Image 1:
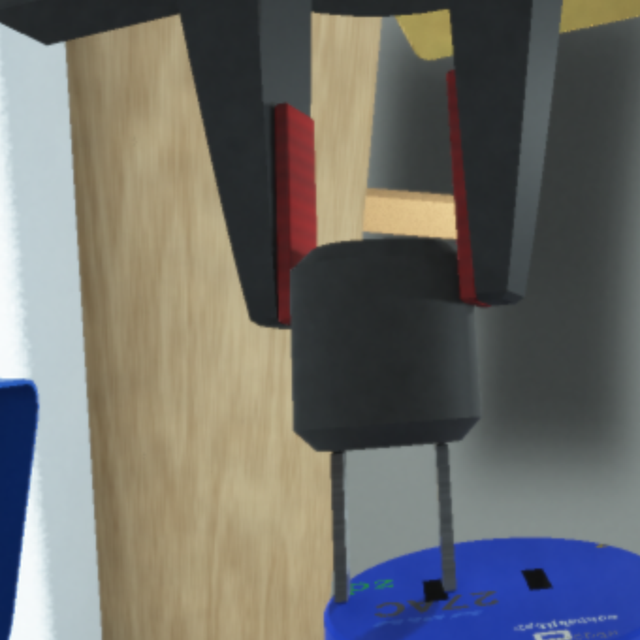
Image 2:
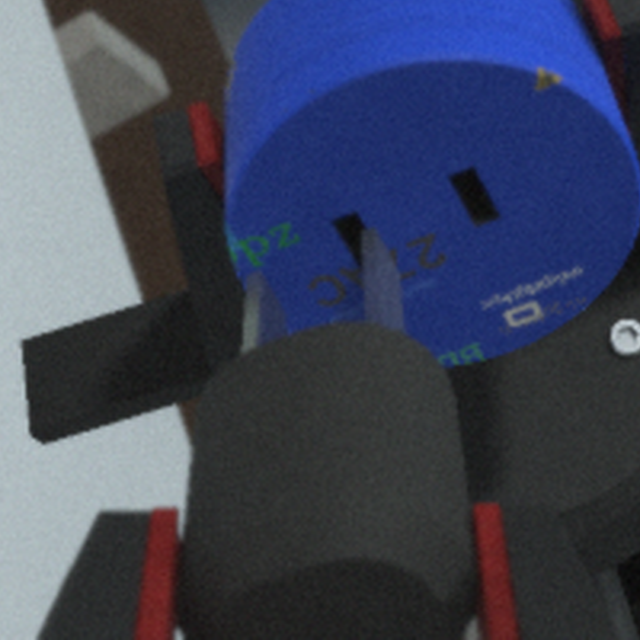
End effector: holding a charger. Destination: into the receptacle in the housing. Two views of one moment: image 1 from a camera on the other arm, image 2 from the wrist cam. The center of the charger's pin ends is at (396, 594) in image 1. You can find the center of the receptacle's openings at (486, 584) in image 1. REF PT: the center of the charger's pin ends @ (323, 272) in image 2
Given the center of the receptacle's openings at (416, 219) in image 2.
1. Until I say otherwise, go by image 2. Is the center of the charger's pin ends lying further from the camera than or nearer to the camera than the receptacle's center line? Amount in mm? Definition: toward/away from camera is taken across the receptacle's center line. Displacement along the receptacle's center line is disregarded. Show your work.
Image 2: tip at (323, 272), receptacle at (416, 219)
Image 1: tip at (396, 594), receptacle at (486, 584)
Let g be the gap along the axis, d the offset away from image 2's camera, and s the offset to the right in image 2
s ≈ -10.0 mm
In image 2 it looks 3.7 mm out along the axis: 0.69 g + 0.72 d + 0.04 s = 3.7
In image 1 it looks -0.3 mm out along the axis: 0.95 g - 0.31 d - 0.07 s = -0.3
Solving: g = 0.6 mm, d = 5.1 mm
Answer: 5.1 mm further
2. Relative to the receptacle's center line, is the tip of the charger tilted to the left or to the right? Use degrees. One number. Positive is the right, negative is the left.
2
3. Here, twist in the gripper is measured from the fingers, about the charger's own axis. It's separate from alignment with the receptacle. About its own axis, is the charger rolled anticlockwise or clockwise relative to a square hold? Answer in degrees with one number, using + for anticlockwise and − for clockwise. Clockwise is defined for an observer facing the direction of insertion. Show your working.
Across its tip, its midline runs from (260, 295) to (387, 248)
Square in the fingers, that would run from (253, 272) to (392, 271)
So it's rolled about 24° anticlockwise
Answer: 24
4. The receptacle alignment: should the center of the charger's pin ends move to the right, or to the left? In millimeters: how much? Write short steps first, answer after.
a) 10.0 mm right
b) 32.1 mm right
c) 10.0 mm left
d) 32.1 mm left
Tip at (323, 272), receptacle at (416, 219)
Gap along the axis ≈ 0.6 mm
Pushed straight in, it lands at (323, 268)
Its miss has a component of 98.5 px to the left
Scale that way ≈ 9.84 px/mm
Offset = 98.5 / 9.84 = 10.0 mm
Answer: a
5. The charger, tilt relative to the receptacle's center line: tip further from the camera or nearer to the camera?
further
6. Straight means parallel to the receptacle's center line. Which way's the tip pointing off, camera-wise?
Away from the camera.
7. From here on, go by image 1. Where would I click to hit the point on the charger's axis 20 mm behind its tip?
(389, 425)
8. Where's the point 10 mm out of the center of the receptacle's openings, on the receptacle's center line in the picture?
(481, 503)
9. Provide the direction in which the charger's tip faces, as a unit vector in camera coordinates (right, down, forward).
[0.07, 0.98, -0.20]
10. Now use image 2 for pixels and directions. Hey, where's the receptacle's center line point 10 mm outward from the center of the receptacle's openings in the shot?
(428, 293)
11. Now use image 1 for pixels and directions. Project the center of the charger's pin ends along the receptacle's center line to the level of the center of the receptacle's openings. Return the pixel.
(396, 599)
